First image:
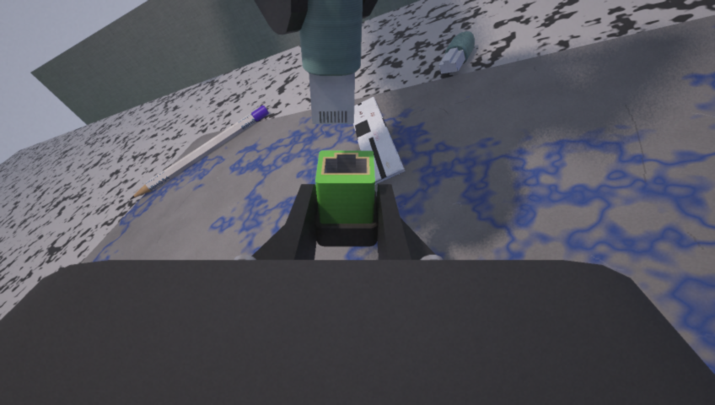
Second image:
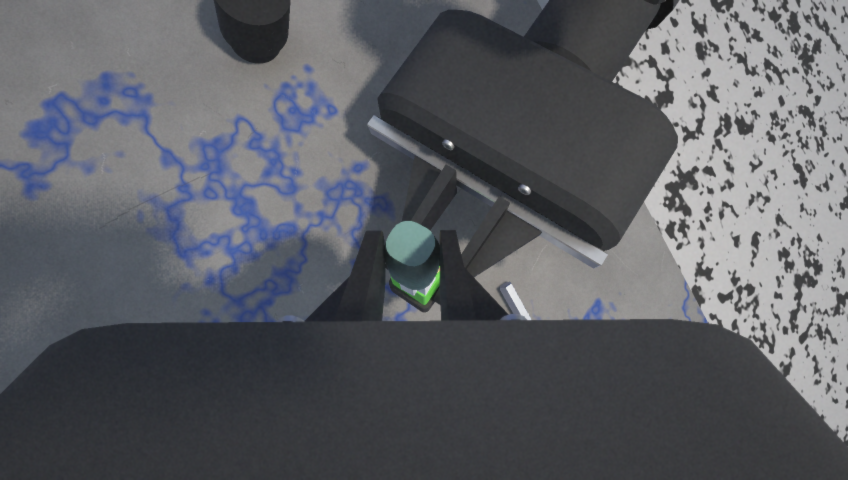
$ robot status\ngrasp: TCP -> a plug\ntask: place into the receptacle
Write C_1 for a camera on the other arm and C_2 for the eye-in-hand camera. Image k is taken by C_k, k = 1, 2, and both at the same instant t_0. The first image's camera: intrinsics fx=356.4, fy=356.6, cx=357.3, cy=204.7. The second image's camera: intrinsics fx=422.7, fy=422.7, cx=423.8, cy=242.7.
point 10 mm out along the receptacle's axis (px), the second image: [418, 260]
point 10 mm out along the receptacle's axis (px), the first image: [345, 136]
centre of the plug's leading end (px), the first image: [333, 118]
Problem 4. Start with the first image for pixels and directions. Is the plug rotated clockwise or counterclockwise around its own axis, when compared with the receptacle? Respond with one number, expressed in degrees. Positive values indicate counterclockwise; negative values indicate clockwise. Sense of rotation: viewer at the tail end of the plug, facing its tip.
+4
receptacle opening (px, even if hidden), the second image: [418, 267]
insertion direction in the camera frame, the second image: [0.00, 0.33, 0.95]
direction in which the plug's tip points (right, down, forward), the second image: [0.02, 0.34, 0.94]
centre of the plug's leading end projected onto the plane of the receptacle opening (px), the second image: [416, 287]
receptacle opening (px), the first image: [345, 165]
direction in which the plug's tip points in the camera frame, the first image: [-0.02, 0.74, 0.67]
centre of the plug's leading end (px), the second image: [415, 279]
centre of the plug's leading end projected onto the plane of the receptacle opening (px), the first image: [334, 153]
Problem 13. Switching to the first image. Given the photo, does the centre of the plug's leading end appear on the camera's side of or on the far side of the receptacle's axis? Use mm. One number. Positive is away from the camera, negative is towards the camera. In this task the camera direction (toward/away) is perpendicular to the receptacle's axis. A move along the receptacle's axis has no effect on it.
+6.7
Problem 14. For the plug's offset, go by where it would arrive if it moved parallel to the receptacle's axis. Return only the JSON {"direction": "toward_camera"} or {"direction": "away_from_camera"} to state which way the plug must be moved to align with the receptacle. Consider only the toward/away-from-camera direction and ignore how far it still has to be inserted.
{"direction": "toward_camera"}
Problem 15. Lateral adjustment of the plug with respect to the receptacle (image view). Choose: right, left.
Right
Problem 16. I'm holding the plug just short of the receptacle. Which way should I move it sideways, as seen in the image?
Right.
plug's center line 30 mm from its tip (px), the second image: [411, 250]
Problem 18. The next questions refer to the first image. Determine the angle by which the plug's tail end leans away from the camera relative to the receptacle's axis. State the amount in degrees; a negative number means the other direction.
0
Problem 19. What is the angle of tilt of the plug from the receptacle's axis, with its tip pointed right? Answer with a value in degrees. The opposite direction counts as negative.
-1
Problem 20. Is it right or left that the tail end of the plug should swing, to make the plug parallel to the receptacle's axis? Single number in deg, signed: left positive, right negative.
+1
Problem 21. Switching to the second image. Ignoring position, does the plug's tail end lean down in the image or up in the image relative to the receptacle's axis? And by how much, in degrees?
up, 1 degree
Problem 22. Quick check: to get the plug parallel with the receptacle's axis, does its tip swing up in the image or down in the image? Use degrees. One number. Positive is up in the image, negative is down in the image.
+1
